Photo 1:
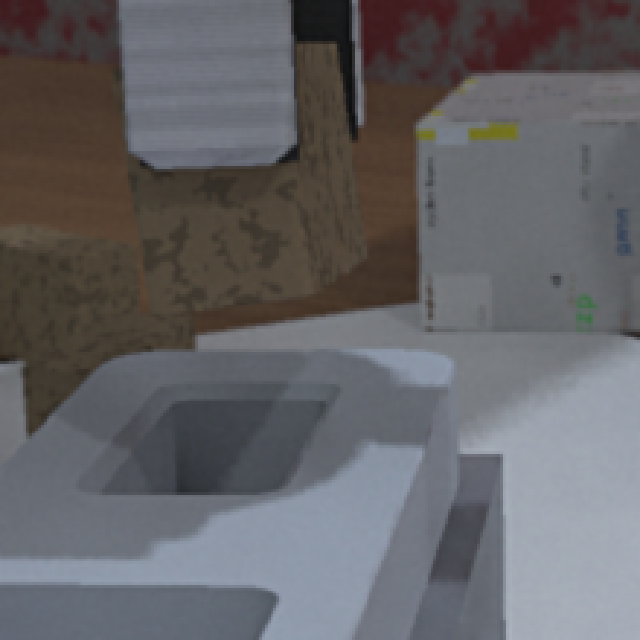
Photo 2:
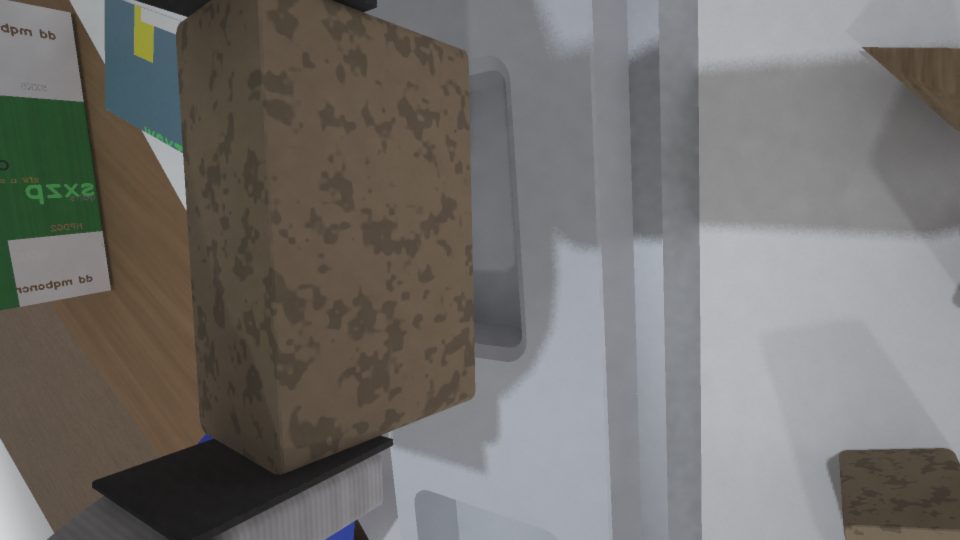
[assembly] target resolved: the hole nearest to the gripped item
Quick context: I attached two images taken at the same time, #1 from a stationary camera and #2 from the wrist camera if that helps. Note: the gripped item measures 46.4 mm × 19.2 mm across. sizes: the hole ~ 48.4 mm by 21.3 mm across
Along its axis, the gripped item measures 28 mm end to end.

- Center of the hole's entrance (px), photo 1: (217, 433)
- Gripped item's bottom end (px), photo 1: (267, 285)
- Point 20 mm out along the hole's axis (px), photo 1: (208, 274)
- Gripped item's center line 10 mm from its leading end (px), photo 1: (254, 203)
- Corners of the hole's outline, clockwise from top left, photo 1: (173, 386), (329, 385), (268, 489), (87, 488)
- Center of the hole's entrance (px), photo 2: (457, 217)
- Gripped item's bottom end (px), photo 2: (422, 230)
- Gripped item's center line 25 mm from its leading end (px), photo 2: (249, 233)
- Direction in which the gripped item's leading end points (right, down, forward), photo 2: [0.65, -0.07, 0.76]
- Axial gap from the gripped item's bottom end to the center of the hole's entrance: 19 mm
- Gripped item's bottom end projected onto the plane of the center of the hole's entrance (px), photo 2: (491, 218)
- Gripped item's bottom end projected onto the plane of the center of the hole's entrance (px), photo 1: (273, 434)
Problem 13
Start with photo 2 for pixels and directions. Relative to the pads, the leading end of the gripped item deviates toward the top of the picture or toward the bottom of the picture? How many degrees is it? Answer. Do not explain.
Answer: 0°
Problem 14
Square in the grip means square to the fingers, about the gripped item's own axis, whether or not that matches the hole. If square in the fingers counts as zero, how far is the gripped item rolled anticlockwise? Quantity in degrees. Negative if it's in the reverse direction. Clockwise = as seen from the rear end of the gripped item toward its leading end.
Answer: 0
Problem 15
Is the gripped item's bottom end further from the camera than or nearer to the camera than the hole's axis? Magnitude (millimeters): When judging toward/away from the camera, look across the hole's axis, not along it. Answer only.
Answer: Nearer, 7 mm
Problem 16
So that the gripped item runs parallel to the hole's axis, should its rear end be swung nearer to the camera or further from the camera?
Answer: Nearer
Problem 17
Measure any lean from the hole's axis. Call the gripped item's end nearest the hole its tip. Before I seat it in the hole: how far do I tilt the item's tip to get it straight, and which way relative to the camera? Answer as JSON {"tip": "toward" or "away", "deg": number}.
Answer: {"tip": "away", "deg": 7}
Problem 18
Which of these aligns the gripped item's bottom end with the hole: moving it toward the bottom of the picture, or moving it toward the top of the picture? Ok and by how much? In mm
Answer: Up, 1 mm
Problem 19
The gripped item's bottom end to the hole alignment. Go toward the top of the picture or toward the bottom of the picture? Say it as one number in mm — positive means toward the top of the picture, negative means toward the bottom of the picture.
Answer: +1
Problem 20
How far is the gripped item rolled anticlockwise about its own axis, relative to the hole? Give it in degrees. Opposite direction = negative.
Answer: 0
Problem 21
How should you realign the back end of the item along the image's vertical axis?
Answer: Tilt it down
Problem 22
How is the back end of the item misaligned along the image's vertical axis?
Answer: Tilted up
